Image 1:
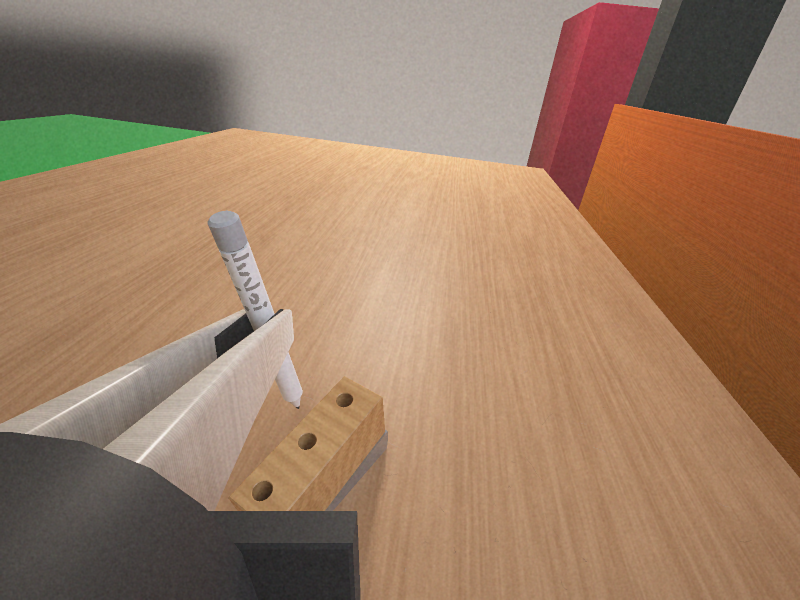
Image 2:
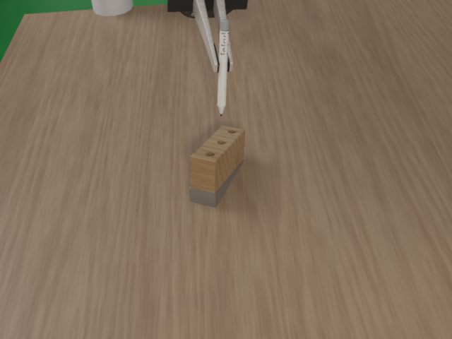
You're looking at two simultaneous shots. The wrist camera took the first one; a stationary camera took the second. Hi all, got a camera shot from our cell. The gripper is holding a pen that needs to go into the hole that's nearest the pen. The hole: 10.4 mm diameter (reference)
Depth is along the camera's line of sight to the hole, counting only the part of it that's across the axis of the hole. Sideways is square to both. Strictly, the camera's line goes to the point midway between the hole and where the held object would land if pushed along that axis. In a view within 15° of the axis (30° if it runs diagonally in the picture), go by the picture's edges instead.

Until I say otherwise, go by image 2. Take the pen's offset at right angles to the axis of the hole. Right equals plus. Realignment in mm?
1.5 mm
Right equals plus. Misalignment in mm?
-1.5 mm
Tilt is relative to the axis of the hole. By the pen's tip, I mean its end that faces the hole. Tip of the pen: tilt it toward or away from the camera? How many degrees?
Away, 2°
